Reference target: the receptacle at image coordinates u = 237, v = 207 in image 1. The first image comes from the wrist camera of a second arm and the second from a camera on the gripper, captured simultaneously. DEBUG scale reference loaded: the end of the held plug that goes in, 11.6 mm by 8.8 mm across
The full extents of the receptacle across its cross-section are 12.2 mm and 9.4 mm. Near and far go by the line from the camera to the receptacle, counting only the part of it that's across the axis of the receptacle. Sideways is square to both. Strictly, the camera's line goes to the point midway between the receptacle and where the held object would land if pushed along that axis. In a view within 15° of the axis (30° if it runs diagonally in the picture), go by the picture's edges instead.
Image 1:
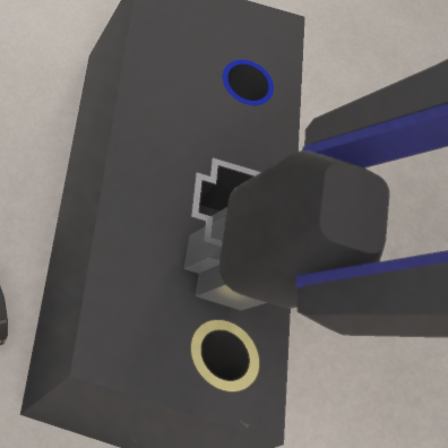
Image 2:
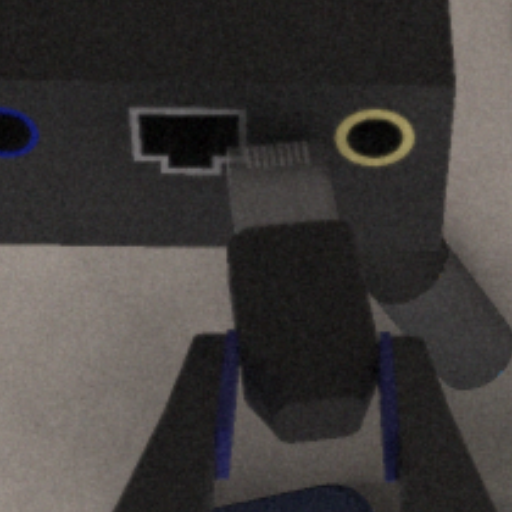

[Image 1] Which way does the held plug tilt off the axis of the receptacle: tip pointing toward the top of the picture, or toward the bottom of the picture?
Up
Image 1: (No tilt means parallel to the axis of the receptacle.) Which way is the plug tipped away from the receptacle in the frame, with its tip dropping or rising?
rising
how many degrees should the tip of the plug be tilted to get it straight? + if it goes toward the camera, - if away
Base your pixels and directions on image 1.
+7°
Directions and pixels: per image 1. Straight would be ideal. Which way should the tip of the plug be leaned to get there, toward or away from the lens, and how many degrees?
Toward the lens, 7°
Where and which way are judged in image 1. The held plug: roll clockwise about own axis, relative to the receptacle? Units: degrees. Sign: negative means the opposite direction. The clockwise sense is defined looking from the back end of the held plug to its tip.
0
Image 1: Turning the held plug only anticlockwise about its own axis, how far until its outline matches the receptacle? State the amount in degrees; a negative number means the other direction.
0
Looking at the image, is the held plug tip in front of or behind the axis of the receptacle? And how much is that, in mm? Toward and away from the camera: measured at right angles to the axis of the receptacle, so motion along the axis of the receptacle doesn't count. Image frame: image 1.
In front, 10 mm
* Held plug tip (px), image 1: (223, 263)
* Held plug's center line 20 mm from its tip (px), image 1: (283, 238)
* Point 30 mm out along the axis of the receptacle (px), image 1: (336, 122)
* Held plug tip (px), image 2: (274, 161)
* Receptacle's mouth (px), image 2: (189, 135)
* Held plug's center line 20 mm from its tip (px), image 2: (296, 287)
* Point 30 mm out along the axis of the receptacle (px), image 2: (170, 331)
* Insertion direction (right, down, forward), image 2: [0.01, -0.66, 0.75]
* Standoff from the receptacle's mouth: 2 mm
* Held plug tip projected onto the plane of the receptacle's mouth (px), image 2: (275, 148)
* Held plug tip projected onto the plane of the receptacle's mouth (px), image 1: (217, 268)
